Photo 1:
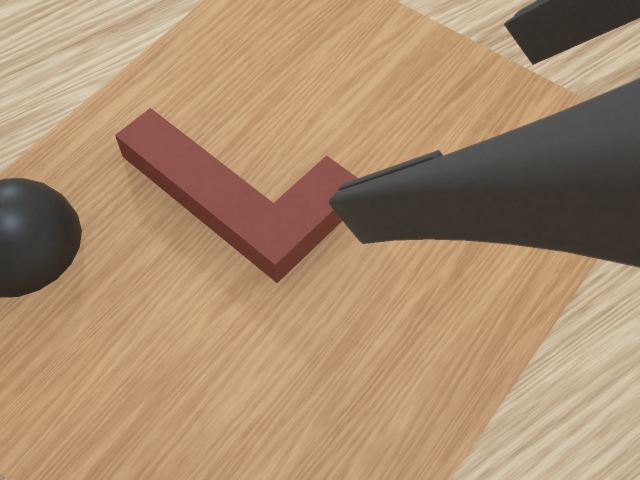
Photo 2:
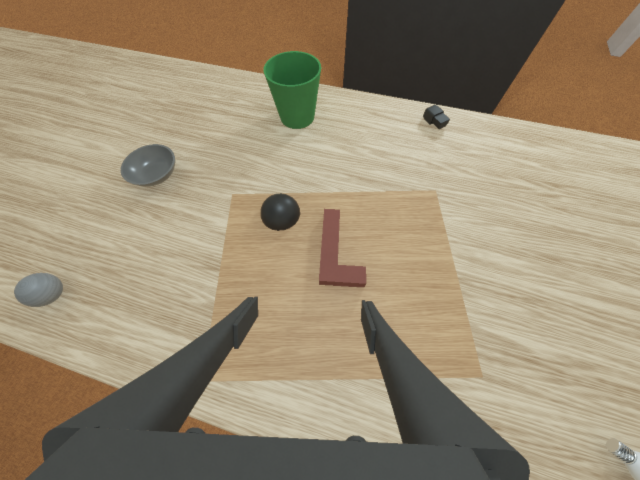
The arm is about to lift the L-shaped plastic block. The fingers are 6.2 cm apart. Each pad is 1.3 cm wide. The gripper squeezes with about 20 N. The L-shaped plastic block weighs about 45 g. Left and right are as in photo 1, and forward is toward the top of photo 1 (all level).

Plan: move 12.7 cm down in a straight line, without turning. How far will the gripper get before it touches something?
All the way
